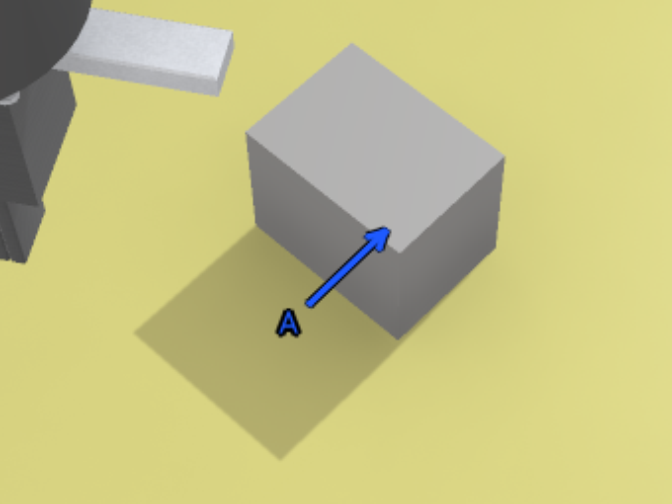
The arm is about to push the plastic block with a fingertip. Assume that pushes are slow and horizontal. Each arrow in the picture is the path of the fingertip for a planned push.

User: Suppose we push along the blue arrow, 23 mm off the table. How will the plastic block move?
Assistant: It slides, and turns counterclockwise by about 25° (seen from above).
